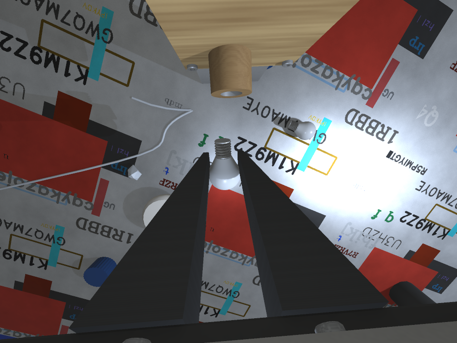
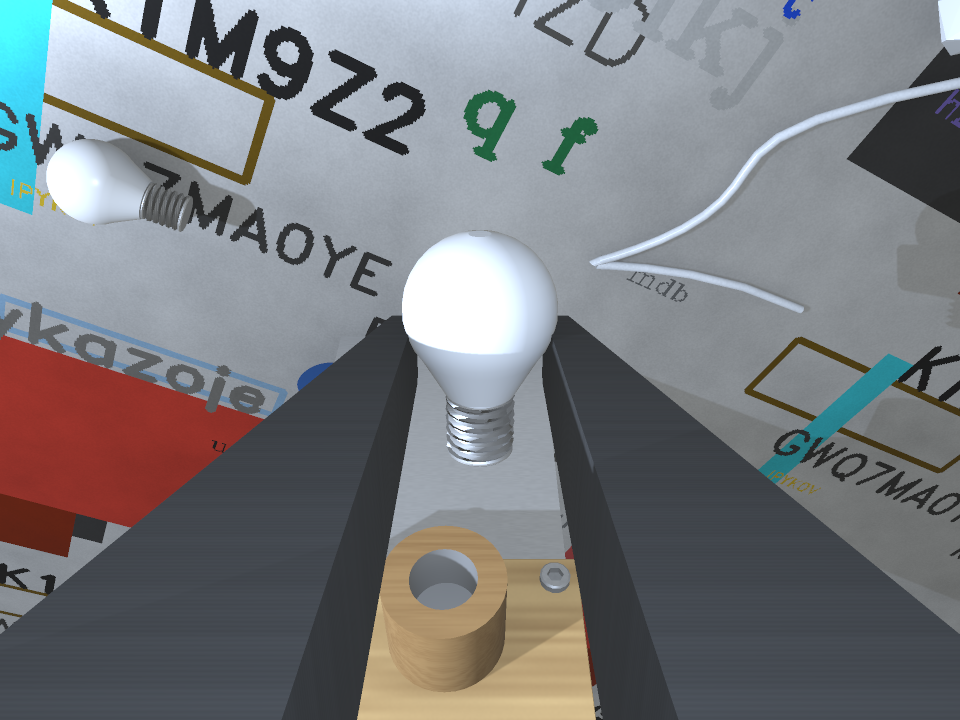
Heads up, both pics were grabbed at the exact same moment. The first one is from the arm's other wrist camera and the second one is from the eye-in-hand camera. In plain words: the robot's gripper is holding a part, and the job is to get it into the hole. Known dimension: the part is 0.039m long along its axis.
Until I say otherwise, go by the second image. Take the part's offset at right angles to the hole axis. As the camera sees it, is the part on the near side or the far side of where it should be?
the far side

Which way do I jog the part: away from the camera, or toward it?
toward

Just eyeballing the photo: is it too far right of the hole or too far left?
It's too far right.

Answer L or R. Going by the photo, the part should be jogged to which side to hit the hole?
L

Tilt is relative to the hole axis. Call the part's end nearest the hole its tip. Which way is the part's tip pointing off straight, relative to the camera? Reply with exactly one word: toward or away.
toward
